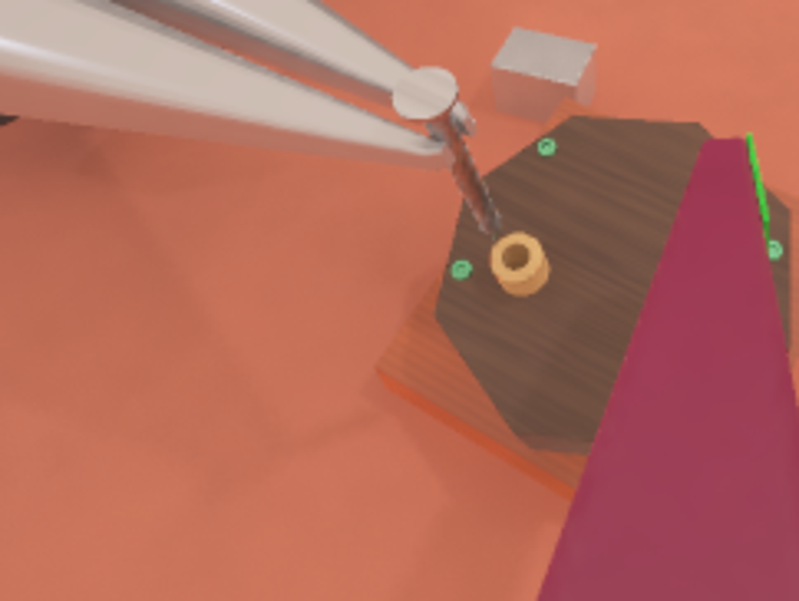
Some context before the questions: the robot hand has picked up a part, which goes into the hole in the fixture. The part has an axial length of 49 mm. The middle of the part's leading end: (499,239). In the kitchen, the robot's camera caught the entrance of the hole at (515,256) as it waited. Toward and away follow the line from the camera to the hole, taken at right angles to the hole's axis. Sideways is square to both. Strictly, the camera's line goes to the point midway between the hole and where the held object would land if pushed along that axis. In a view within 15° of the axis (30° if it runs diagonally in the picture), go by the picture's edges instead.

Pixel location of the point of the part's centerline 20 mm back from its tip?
(474,191)
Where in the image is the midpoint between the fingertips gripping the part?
(459,141)
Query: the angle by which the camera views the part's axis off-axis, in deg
29
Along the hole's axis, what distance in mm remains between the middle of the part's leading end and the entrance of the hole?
19 mm
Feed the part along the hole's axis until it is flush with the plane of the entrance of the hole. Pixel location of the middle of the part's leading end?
(518,275)
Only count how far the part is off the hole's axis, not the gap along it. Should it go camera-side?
No.
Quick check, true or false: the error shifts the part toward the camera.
True
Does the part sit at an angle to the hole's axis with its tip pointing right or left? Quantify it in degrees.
1° left
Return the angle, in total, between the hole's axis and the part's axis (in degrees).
1
